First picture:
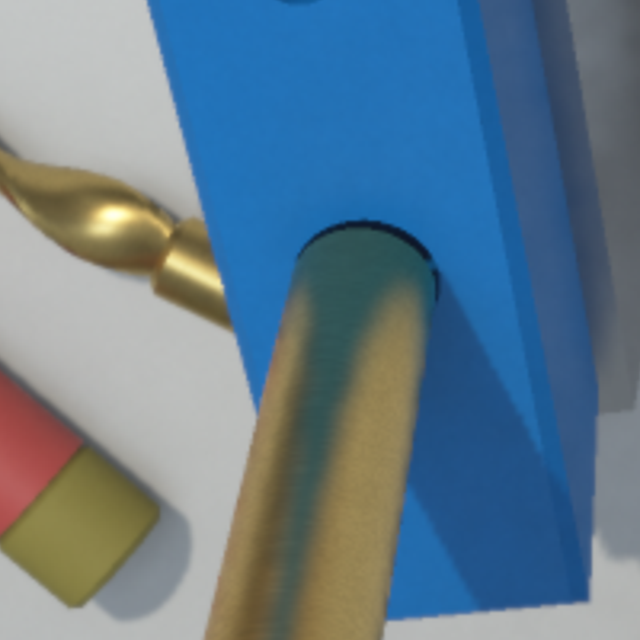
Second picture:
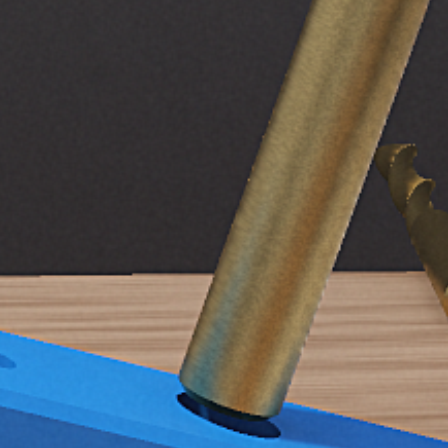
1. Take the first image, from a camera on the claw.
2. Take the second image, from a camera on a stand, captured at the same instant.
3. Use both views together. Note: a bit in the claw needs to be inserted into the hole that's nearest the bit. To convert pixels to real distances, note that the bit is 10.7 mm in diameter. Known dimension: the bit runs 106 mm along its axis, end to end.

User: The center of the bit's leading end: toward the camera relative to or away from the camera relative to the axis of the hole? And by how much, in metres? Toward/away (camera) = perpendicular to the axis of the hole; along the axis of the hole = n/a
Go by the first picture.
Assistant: 0.0007 m toward
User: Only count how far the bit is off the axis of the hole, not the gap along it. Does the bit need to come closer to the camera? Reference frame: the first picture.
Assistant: No.
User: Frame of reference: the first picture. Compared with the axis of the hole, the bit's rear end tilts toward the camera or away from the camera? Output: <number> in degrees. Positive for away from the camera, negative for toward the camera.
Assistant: -0.4
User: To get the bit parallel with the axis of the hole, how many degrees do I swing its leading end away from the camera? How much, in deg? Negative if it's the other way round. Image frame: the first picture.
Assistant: -0.4
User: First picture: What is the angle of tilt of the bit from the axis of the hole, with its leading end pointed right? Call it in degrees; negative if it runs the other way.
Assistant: 0.6
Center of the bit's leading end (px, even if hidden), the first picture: (365, 281)
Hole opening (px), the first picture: (367, 281)
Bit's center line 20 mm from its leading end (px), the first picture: (332, 446)
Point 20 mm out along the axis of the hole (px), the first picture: (337, 446)
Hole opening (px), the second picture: (228, 415)
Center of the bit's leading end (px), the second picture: (225, 403)
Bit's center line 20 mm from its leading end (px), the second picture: (293, 216)
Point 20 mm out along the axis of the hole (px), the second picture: (297, 228)
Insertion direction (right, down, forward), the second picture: [-0.33, 0.93, 0.13]
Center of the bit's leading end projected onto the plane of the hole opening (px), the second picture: (221, 413)
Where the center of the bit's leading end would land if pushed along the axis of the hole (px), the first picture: (366, 273)
